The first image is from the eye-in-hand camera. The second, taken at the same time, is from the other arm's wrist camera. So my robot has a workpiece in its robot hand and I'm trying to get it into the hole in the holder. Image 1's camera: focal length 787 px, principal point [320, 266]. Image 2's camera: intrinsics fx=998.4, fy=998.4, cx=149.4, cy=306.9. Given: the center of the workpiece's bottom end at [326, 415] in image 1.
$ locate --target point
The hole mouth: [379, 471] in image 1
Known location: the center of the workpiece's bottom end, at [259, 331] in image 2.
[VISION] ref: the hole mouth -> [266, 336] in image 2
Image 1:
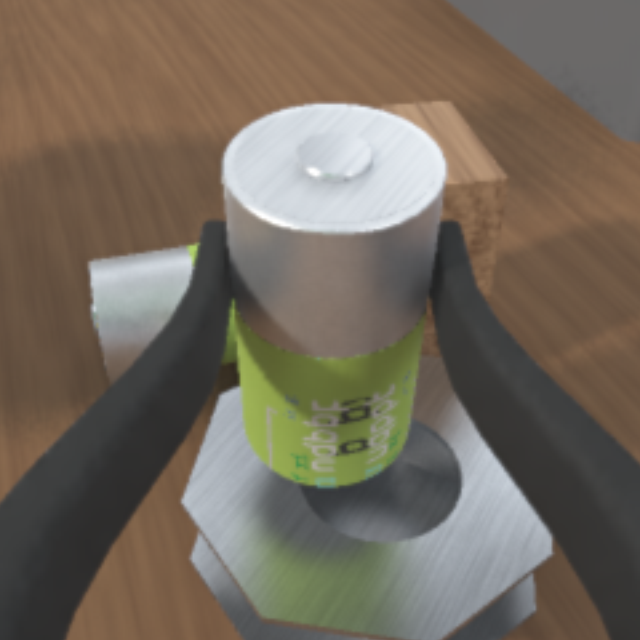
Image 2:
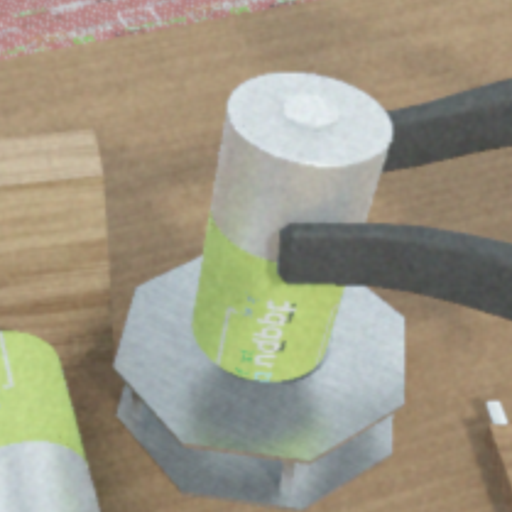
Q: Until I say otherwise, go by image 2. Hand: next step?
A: Tilt the workpiece's rear end 6° to the left, pivoting on its tip. Shift the workpiece 2.0 mm to the right and 11.4 mm further from the camera. Then slide it straight in.
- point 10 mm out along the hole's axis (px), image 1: [382, 438]
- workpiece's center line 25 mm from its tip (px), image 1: [329, 328]
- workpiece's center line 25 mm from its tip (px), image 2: [277, 252]
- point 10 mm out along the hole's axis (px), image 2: [269, 308]
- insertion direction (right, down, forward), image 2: [0.02, 0.72, 0.69]
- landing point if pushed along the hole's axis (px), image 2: [256, 367]
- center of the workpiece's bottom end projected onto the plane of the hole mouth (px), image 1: [326, 458]
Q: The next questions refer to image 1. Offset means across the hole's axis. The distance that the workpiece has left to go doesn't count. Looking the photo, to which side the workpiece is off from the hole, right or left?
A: Left
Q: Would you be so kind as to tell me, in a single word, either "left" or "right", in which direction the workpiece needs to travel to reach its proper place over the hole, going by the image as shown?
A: right
